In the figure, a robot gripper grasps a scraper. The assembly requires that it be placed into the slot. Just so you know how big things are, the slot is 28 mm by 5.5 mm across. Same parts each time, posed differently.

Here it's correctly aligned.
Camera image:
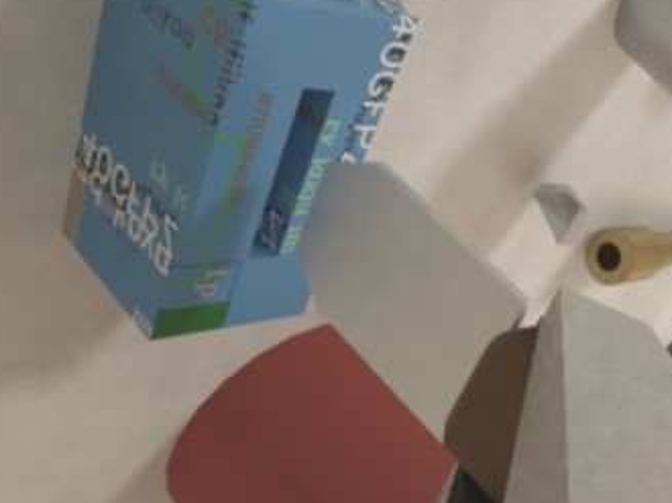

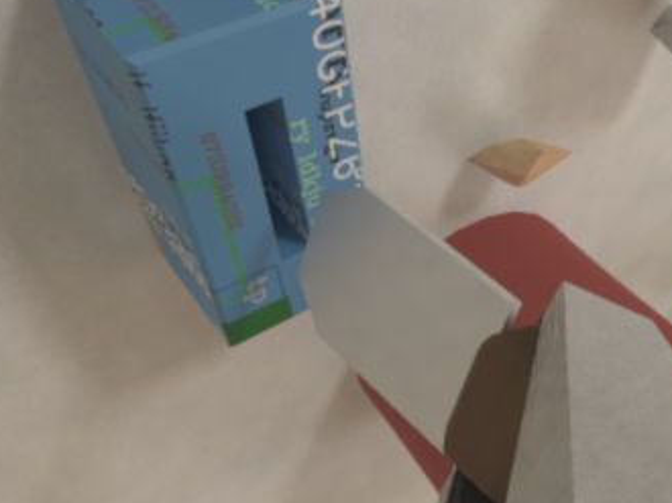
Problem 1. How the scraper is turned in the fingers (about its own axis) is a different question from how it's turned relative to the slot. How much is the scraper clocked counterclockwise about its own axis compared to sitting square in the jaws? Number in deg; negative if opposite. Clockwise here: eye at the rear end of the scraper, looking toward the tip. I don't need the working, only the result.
0

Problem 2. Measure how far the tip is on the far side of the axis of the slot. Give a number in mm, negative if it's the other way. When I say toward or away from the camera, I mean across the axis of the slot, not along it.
+4.0

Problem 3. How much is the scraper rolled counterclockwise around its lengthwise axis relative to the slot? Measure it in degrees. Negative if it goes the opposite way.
-29
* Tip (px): x=311, y=235
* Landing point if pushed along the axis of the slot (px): x=287, y=207

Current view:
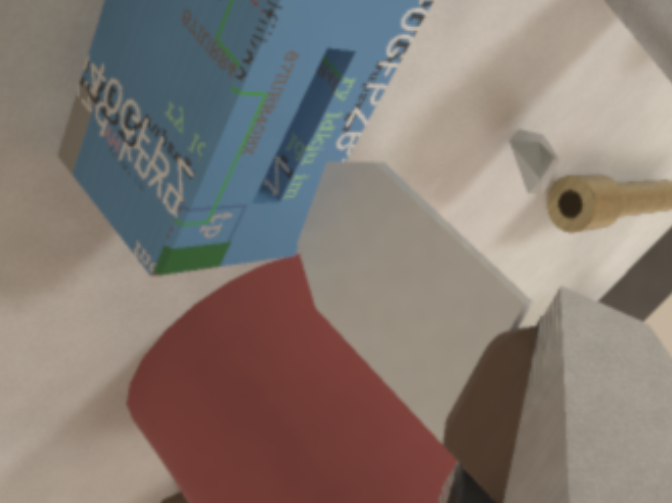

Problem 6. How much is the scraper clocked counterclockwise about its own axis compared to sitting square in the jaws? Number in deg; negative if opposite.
0

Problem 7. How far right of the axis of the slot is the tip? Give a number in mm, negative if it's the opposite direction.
-5.4

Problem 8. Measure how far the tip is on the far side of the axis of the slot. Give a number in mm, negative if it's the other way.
-2.6

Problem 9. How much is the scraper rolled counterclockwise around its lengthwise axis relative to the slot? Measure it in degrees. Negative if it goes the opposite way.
+1
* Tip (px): x=314, y=203
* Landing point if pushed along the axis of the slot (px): x=265, y=146

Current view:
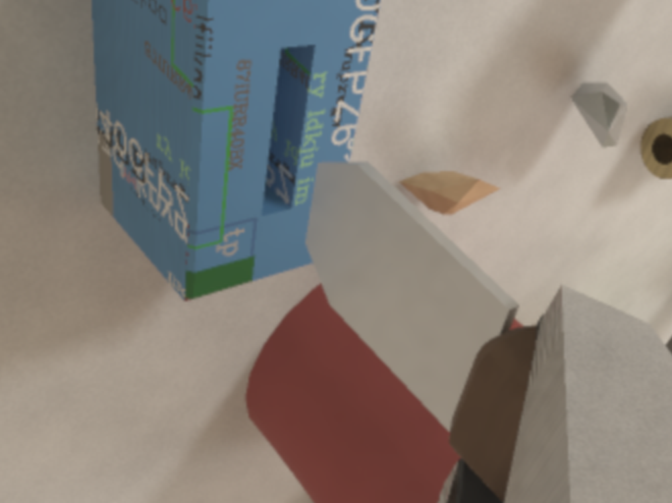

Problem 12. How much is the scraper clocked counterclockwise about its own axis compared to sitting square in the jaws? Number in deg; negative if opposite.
+12

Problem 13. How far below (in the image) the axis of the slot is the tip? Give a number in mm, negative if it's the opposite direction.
+4.2

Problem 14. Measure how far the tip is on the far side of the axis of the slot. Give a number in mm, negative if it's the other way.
-1.4

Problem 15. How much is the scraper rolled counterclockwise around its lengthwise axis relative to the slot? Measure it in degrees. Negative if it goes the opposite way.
0
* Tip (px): x=314, y=203
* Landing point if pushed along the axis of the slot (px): x=261, y=150

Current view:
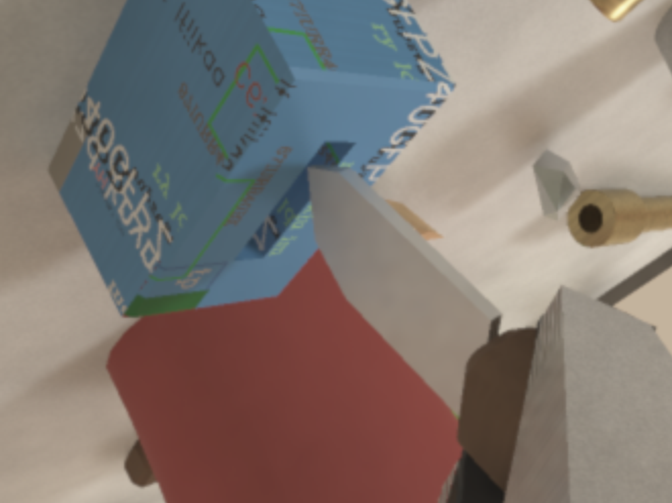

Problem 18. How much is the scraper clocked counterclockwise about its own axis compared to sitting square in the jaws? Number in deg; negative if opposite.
+26

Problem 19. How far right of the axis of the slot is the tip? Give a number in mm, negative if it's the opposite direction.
+2.8

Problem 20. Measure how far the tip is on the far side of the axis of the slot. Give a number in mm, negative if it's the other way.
-1.9

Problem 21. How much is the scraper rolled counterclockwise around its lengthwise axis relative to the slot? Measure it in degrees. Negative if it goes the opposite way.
+26
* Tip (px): x=314, y=203
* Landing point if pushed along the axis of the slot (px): x=306, y=190

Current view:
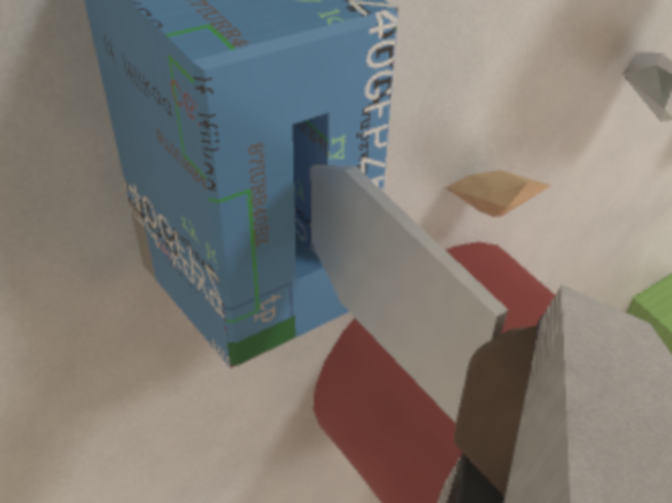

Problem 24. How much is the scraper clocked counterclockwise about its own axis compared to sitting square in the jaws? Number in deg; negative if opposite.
+21

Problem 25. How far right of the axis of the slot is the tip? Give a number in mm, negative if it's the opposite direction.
0.0

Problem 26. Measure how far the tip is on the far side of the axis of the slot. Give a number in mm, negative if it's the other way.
0.0

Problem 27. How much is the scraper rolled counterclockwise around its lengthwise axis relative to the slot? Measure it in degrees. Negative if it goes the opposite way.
0
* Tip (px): x=313, y=205
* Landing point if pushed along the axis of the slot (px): x=311, y=202

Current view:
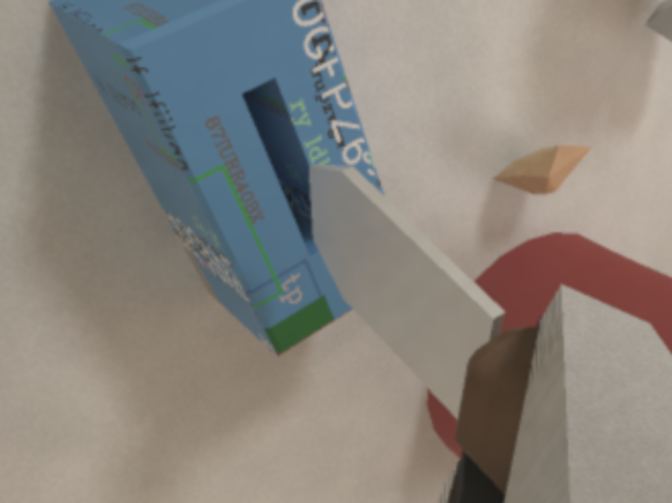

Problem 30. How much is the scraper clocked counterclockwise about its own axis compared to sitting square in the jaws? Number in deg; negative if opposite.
+24

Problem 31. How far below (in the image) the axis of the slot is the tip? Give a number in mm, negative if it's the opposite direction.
+2.1

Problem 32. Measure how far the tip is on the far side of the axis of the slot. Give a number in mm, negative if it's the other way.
-2.6

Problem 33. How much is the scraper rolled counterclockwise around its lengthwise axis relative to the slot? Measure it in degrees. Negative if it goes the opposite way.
-8
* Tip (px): x=313, y=204
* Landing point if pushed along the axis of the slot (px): x=273, y=176

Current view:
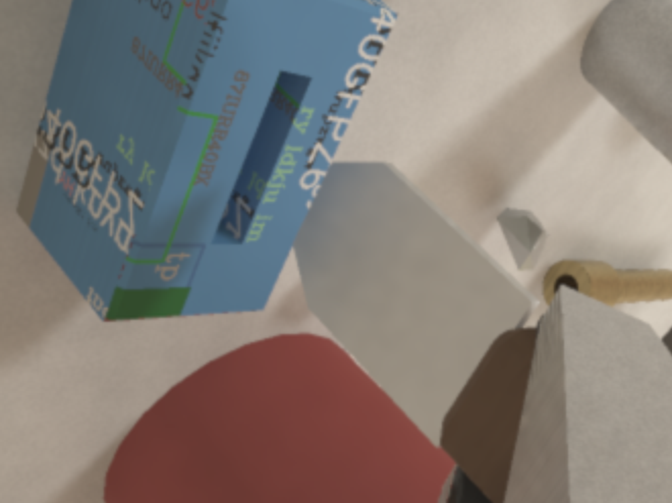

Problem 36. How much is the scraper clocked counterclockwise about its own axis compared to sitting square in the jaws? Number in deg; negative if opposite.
-7

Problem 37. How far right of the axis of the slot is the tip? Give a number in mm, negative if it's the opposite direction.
+1.5

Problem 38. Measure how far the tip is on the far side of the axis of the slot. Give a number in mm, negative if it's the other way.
+2.2

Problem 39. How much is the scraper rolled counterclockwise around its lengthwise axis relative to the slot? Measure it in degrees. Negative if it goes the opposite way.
-2
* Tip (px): x=314, y=203
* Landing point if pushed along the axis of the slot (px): x=275, y=164
